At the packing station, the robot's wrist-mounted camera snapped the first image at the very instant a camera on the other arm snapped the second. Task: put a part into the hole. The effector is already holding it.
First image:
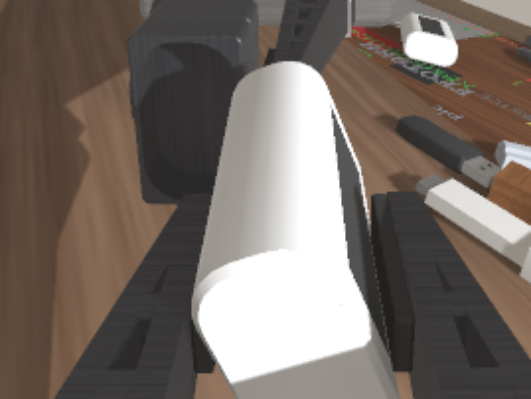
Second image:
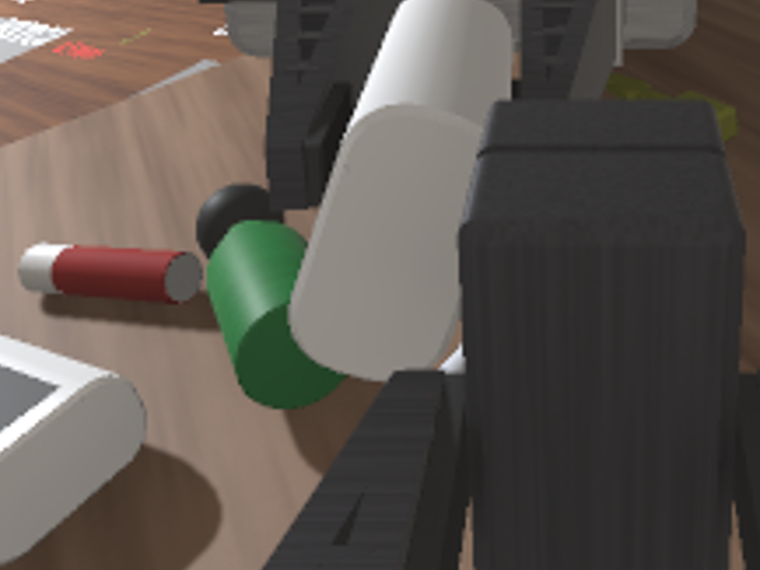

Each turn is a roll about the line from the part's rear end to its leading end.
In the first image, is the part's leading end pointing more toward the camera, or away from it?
away

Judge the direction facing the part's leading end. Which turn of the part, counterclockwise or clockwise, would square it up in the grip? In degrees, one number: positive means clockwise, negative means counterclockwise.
-20

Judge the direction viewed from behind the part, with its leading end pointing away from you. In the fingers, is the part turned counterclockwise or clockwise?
counterclockwise

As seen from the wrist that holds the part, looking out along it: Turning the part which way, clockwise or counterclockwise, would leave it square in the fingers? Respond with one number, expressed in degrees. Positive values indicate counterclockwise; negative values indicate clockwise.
-20

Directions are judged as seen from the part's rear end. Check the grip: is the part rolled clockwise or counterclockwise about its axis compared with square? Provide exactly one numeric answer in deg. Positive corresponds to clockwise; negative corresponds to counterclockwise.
-20
